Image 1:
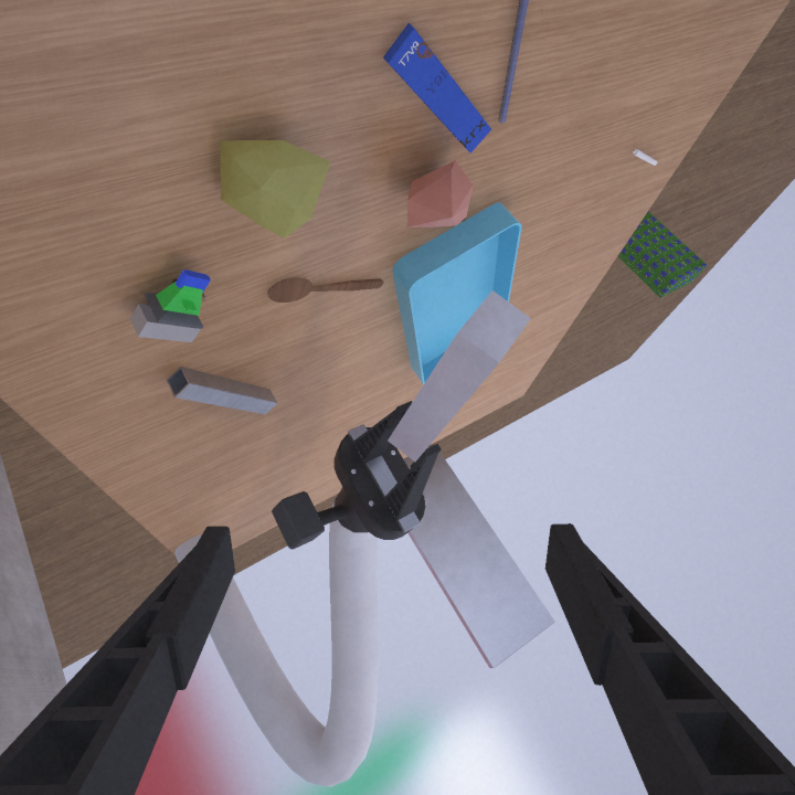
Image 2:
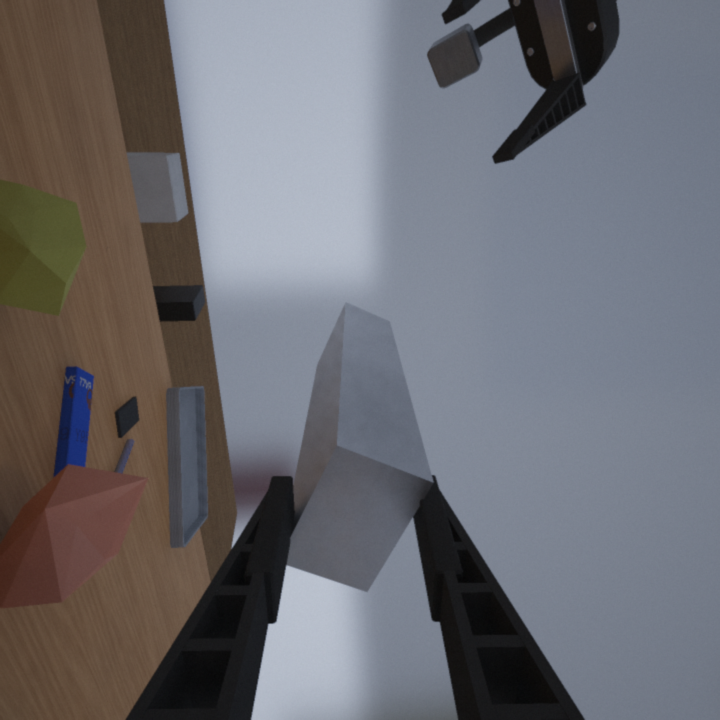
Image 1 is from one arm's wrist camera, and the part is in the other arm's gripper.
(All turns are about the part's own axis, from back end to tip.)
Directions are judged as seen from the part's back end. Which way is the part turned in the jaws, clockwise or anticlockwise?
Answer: Clockwise
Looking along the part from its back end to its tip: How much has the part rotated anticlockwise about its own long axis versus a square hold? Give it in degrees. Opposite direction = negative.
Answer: -24
